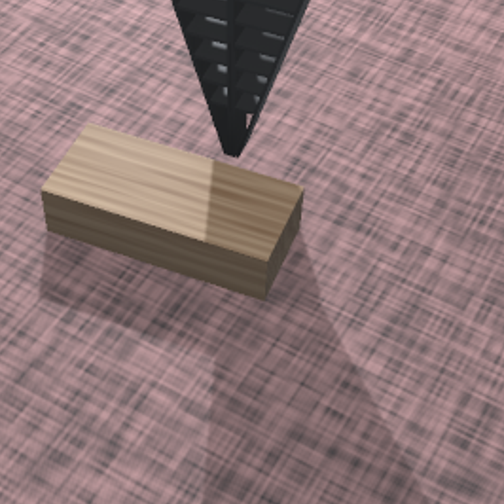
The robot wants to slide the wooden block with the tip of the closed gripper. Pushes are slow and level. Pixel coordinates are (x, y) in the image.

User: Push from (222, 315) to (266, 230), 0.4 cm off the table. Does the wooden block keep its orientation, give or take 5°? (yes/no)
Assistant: no

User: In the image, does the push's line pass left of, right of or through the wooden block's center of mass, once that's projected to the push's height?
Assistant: Right of it

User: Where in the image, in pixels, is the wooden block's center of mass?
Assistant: (173, 209)
